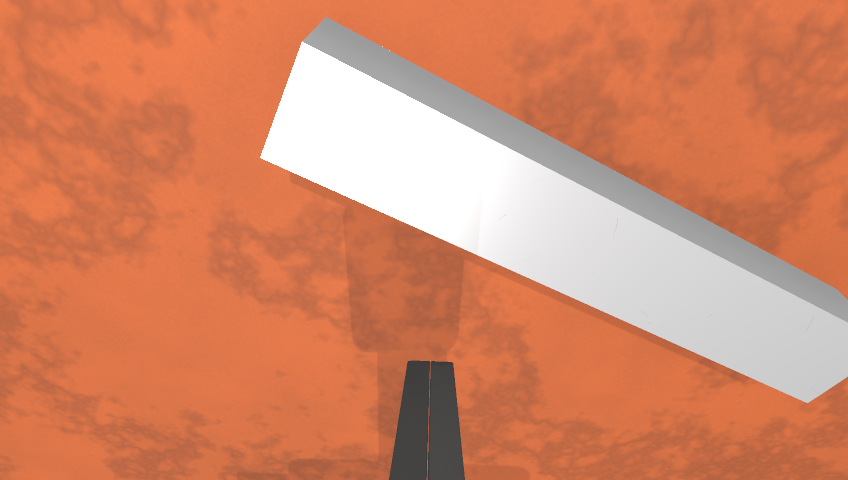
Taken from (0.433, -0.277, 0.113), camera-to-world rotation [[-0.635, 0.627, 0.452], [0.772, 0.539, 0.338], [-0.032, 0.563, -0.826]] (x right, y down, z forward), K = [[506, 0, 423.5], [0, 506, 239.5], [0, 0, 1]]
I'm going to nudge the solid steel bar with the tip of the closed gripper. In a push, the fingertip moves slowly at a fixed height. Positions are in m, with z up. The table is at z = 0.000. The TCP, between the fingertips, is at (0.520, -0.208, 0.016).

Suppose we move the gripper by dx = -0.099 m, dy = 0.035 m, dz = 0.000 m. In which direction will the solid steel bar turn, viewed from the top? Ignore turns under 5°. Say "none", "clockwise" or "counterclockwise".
counterclockwise

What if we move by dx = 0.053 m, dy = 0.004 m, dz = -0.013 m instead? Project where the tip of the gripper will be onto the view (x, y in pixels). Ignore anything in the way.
(341, 426)
